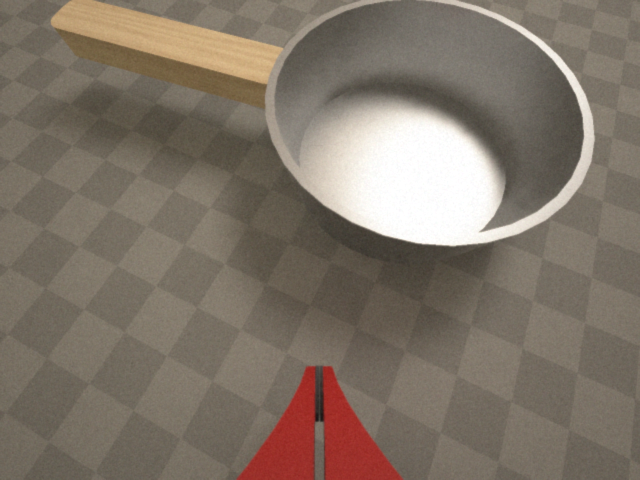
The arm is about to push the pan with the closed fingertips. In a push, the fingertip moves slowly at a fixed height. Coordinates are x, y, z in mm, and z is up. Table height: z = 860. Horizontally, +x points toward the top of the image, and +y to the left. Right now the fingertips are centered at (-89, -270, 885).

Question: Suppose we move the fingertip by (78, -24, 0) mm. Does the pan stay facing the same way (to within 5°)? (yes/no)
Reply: yes

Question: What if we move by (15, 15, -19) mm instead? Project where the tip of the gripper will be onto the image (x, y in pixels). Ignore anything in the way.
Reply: (281, 328)
